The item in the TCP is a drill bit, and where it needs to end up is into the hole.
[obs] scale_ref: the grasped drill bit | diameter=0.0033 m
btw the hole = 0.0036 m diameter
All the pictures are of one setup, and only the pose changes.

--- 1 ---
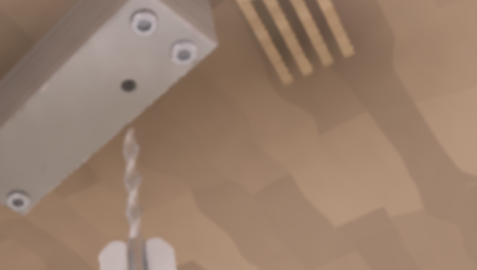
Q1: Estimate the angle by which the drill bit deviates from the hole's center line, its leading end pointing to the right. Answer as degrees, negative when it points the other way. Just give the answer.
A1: 0
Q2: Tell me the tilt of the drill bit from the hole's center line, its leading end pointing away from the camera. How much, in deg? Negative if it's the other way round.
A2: 0
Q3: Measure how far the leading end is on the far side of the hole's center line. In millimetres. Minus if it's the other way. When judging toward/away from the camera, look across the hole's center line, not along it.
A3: -7.8
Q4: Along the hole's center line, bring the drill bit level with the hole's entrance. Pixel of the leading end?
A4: (125,59)
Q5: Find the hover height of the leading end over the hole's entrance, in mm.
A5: 25.2 mm

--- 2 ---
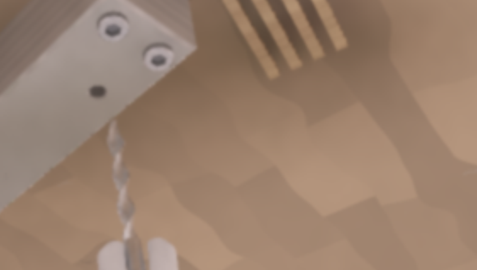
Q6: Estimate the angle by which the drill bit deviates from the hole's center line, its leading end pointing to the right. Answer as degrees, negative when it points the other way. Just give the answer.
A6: -4
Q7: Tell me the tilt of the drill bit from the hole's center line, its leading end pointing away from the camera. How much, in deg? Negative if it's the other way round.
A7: 0
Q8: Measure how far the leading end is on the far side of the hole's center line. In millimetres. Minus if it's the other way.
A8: 0.3
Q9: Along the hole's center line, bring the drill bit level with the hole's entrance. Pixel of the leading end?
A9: (111,92)
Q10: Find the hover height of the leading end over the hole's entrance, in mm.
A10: 9.4 mm

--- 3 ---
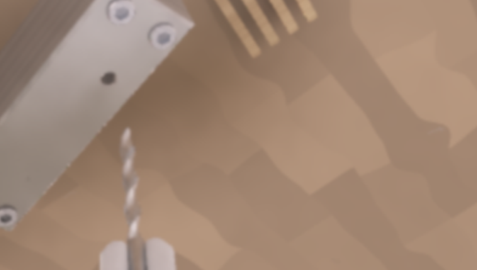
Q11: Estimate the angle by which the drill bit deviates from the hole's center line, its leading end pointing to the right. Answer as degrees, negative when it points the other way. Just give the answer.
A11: 10
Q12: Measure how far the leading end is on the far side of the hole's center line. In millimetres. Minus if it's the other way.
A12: -3.2
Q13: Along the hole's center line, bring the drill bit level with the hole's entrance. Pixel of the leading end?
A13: (103,69)
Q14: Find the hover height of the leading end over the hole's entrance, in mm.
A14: 22.8 mm

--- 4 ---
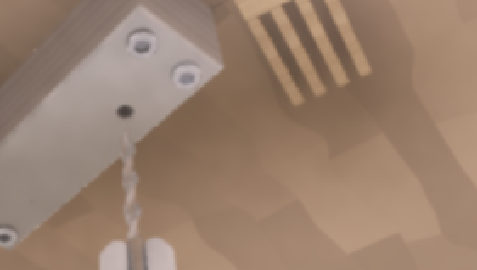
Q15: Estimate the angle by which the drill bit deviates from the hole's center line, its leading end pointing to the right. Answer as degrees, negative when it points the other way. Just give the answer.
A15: 0
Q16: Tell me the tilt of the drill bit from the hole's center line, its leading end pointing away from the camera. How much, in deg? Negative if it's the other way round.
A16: 0
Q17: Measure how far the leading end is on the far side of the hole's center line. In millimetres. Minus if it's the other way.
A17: 0.0
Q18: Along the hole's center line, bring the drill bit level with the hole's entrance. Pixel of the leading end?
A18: (124,112)
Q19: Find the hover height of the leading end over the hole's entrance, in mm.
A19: 6.8 mm

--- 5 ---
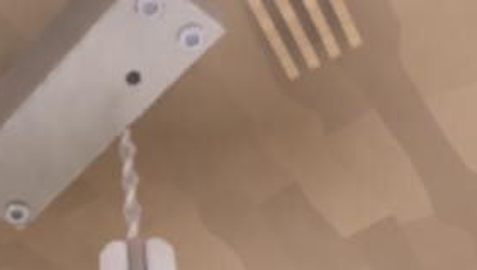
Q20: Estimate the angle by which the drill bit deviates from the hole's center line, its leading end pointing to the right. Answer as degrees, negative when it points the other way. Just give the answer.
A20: 3
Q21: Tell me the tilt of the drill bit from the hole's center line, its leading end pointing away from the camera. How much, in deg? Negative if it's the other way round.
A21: -5
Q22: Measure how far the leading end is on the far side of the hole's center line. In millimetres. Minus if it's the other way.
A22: 0.7
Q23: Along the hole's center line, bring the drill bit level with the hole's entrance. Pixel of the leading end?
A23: (118,84)
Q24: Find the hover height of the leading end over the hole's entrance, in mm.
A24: 18.5 mm

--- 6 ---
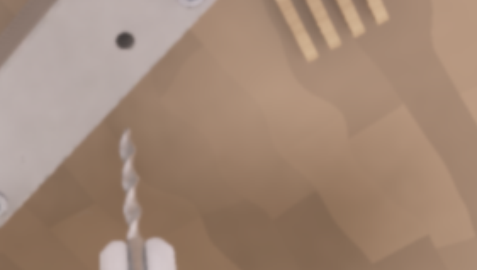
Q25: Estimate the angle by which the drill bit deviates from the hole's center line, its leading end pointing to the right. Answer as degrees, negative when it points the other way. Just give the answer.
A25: 2
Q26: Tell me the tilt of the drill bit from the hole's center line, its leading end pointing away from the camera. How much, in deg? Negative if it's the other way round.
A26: -12
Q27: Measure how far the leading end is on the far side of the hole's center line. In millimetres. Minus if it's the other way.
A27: 19.2
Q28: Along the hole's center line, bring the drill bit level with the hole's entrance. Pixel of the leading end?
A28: (126,129)
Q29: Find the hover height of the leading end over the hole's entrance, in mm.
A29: 2.1 mm

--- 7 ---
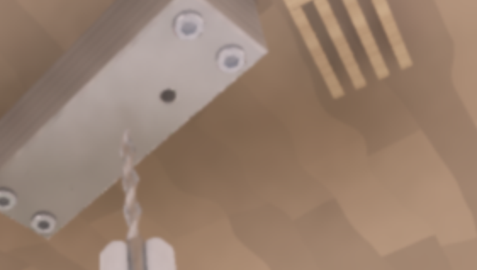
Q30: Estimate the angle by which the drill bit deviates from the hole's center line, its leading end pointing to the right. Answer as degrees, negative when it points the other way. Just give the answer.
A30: -1
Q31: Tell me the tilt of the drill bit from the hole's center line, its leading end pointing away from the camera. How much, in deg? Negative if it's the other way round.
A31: -3
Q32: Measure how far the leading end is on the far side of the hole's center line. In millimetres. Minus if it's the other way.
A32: 0.3
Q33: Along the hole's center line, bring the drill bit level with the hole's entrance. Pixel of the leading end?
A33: (125,101)
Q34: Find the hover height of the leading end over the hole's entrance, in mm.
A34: 10.9 mm

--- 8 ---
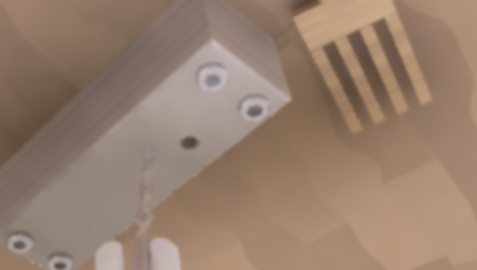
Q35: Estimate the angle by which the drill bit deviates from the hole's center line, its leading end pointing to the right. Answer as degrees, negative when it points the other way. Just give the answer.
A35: 6
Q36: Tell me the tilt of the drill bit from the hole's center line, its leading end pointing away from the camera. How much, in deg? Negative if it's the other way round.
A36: 10
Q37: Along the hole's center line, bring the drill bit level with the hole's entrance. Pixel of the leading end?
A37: (149,145)
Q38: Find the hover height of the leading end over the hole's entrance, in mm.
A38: 1.9 mm
